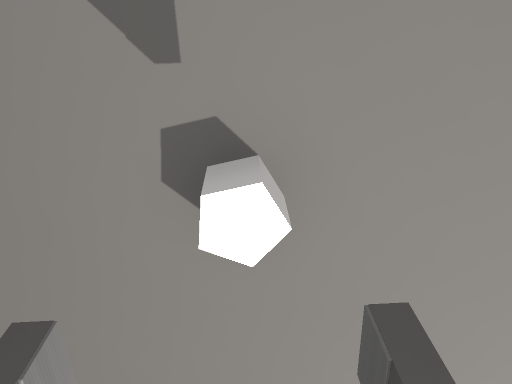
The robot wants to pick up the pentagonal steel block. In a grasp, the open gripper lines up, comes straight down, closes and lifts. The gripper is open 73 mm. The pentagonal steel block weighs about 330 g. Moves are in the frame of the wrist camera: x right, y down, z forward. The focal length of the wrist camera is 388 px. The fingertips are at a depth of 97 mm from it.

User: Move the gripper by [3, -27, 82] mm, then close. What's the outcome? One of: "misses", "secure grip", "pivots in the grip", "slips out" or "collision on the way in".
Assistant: secure grip

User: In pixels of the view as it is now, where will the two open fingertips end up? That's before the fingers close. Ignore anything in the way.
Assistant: [160, 221] and [318, 213]

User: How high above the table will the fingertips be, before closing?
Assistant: 26 mm

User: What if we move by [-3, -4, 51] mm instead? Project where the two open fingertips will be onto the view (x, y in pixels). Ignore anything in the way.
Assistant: [124, 288] and [315, 278]

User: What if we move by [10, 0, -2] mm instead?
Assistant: [106, 360] and [402, 344]

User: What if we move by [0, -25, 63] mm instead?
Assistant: [143, 231] and [319, 223]

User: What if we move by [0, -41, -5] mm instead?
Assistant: [59, 193] and [365, 179]
